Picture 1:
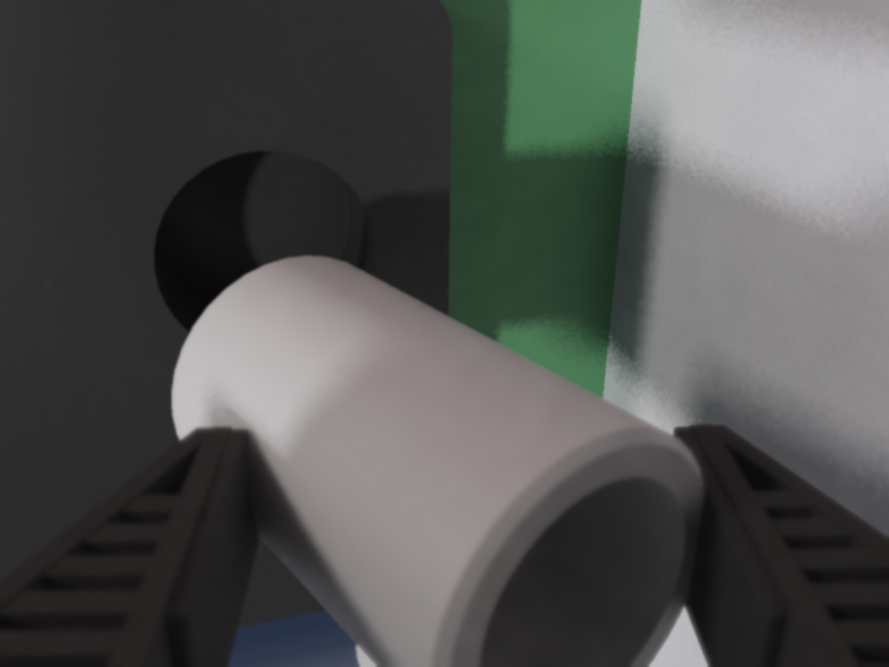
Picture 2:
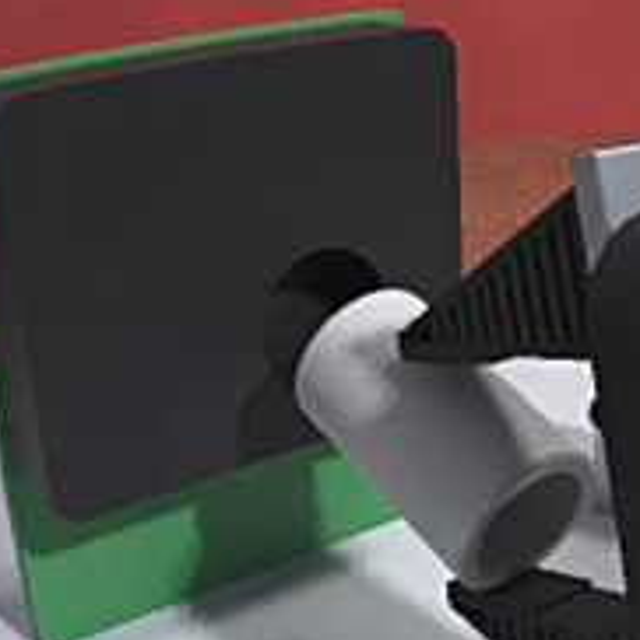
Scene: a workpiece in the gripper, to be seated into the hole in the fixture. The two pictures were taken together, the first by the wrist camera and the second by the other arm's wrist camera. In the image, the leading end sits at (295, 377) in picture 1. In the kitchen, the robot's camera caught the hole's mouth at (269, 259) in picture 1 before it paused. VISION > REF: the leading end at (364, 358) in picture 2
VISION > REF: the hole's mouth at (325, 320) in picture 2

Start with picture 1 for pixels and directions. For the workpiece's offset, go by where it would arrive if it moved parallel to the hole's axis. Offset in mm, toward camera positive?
-6.8 mm
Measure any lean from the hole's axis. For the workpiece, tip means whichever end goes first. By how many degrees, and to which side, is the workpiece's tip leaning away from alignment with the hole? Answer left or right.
19.2 degrees, left
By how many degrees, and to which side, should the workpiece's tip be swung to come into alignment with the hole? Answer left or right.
19.2 degrees, right
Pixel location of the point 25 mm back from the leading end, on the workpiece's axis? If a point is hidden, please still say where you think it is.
(409, 466)
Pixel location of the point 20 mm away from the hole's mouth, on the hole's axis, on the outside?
(289, 312)
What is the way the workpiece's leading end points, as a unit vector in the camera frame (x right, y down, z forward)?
[-0.60, -0.33, 0.73]
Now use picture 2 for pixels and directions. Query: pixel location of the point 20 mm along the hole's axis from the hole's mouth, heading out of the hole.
(381, 345)
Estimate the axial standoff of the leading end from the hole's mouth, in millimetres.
24.1 mm
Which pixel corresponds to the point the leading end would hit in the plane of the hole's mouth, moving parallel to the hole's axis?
(297, 327)
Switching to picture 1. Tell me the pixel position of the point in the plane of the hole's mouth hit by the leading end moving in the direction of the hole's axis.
(270, 305)
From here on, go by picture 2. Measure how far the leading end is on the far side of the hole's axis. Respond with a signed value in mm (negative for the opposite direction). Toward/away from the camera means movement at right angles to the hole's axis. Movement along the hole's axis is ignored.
-6.0
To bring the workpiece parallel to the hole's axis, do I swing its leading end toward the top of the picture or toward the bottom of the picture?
down
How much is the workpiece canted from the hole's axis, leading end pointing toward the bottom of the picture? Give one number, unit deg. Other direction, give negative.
-15.9
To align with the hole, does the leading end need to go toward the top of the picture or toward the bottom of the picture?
up
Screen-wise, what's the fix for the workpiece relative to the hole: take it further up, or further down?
Take it further up on the screen.
